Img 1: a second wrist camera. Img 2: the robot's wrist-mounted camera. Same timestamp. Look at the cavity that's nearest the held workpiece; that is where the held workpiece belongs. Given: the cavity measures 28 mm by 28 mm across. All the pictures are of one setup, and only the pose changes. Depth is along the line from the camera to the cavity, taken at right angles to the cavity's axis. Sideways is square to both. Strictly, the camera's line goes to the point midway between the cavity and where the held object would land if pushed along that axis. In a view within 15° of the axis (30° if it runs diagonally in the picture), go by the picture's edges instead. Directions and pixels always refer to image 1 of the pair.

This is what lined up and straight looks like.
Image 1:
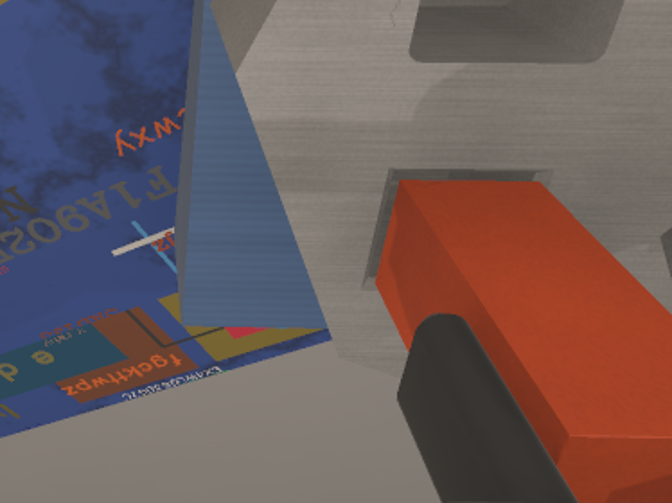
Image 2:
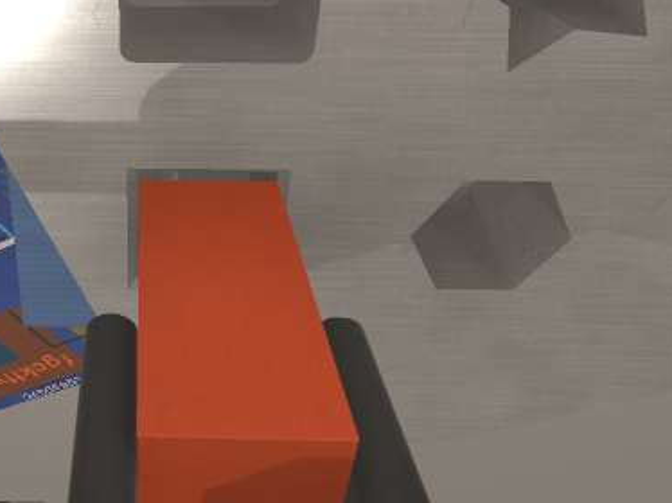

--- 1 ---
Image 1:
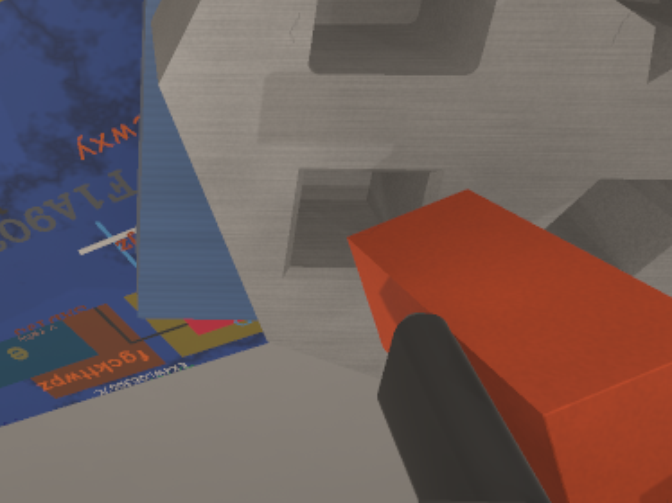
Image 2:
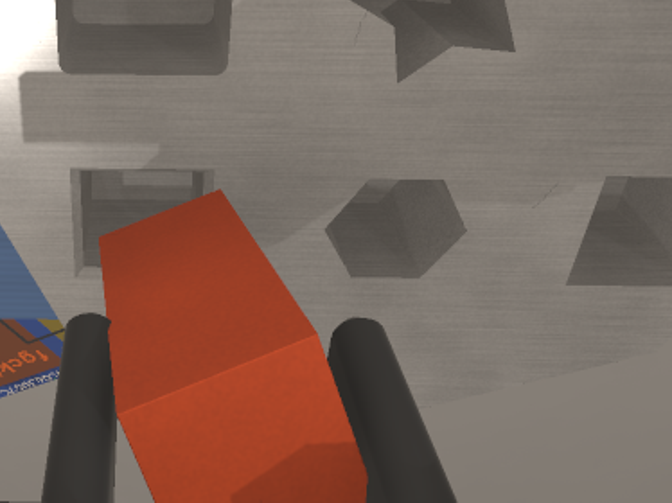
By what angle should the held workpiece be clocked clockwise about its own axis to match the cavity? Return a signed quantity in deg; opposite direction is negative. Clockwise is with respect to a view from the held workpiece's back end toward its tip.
20
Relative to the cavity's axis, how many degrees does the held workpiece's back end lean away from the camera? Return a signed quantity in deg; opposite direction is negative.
-10
